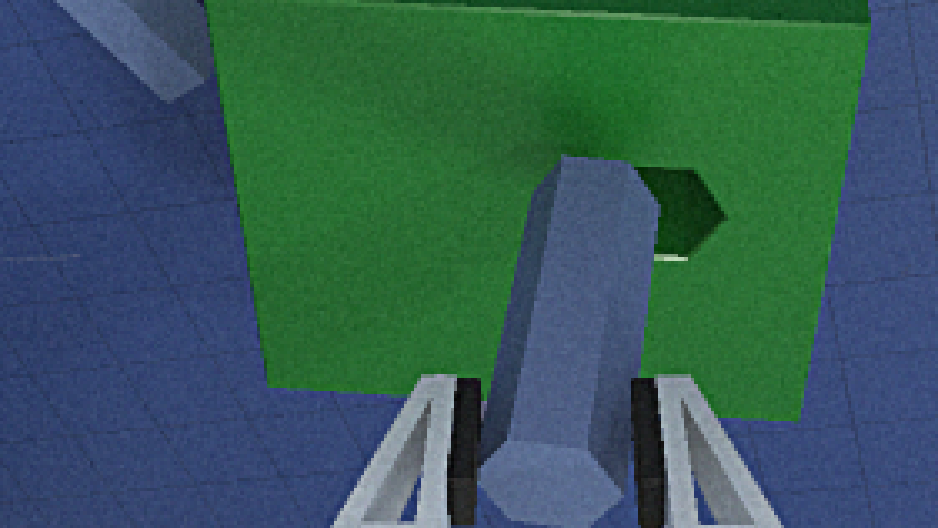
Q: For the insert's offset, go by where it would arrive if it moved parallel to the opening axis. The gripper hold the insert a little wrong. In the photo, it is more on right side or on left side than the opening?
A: Left side
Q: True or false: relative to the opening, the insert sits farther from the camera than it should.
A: False
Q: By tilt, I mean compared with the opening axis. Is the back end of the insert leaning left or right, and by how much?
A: Left, 4°
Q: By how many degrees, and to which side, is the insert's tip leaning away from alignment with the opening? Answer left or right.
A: 4 degrees, right
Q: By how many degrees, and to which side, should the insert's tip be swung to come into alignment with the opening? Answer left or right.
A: 4 degrees, left
